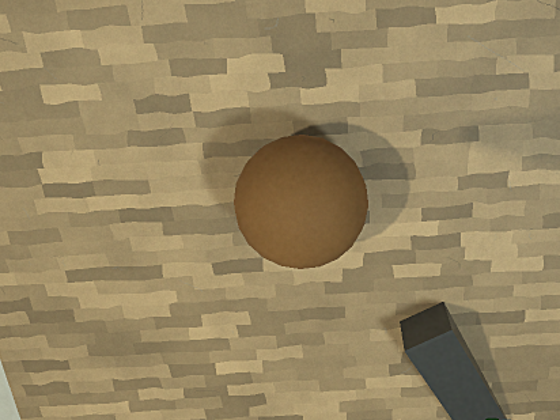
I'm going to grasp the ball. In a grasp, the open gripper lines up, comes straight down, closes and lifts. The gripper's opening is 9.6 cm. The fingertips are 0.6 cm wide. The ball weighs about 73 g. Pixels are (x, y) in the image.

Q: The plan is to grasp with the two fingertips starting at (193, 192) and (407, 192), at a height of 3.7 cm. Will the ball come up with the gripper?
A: Yes
